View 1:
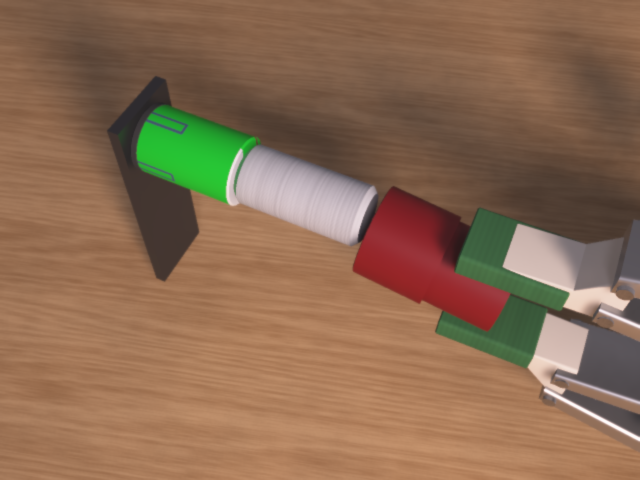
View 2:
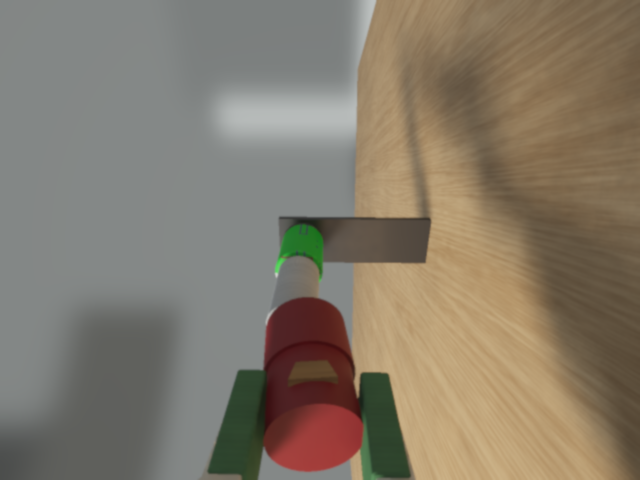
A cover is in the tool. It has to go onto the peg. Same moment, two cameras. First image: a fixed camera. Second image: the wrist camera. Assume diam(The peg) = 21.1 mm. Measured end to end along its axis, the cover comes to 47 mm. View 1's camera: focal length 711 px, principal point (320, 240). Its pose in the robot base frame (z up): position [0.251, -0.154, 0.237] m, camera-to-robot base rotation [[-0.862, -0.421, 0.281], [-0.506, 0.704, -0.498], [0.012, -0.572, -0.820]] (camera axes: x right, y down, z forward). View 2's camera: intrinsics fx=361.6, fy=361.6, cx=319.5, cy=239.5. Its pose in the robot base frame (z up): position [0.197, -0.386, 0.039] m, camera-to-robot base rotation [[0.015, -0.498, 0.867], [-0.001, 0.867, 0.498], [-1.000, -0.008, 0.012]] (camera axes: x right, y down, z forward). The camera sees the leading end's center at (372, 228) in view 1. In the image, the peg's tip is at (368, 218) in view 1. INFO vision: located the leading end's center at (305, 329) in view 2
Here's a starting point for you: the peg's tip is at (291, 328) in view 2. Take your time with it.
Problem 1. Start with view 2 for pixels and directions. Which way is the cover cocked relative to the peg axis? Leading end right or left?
left
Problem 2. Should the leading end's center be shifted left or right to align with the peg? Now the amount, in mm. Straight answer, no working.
left, 6 mm
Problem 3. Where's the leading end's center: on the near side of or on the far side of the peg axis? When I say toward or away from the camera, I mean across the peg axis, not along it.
near side
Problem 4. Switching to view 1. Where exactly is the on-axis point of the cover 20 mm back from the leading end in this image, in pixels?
(427, 254)
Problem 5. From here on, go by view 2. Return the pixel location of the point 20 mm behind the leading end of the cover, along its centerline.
(308, 366)
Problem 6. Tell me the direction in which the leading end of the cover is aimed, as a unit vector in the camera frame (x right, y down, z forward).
[-0.09, -0.43, 0.90]
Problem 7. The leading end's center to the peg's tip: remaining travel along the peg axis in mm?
2 mm
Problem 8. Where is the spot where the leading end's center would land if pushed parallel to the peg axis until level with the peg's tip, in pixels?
(305, 326)
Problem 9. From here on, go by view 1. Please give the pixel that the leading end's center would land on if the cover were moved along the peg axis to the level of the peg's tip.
(368, 226)
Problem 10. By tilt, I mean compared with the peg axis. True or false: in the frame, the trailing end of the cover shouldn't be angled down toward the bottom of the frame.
True
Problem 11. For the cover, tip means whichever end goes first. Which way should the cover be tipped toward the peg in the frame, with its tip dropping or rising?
dropping
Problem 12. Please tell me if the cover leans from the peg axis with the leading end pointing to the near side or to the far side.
near side
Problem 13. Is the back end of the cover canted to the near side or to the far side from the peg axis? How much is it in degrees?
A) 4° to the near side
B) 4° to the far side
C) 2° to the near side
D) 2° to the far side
B
